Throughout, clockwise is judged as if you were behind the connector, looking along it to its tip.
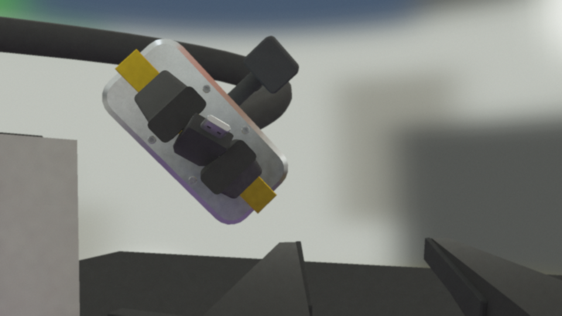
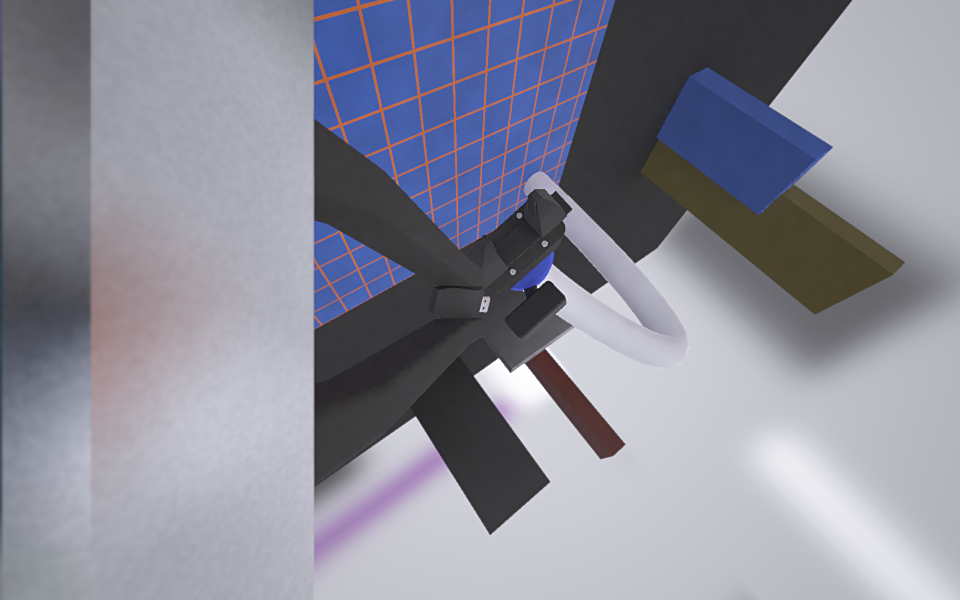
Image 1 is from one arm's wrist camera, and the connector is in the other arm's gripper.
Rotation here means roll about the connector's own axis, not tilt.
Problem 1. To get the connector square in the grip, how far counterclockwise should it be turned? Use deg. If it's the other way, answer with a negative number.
17
